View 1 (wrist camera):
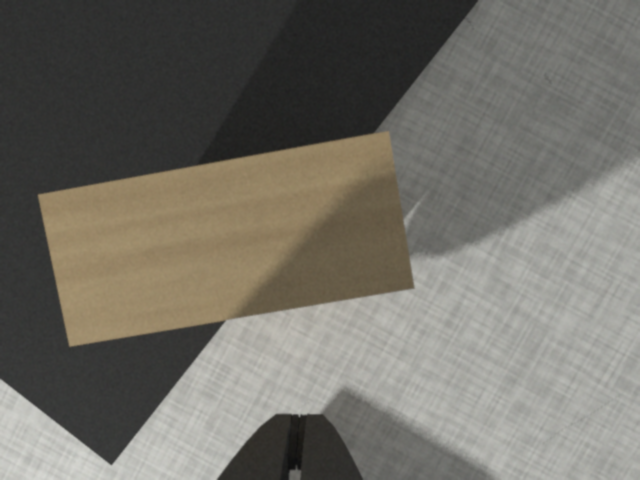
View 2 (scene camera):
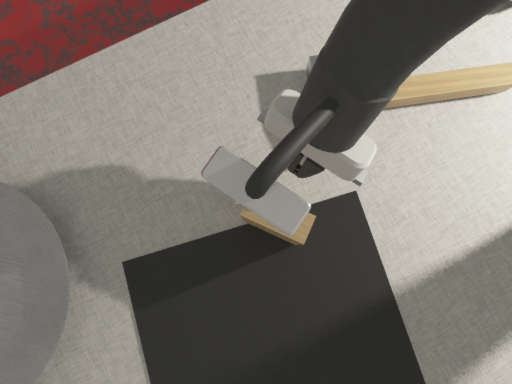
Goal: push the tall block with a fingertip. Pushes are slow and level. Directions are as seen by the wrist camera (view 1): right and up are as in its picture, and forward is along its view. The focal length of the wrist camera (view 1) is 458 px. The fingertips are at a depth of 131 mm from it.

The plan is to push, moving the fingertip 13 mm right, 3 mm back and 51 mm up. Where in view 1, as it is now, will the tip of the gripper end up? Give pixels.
[345, 241]

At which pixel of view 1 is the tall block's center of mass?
[257, 232]

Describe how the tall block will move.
It slides, and turns counterclockwise by about 20° (seen from above).
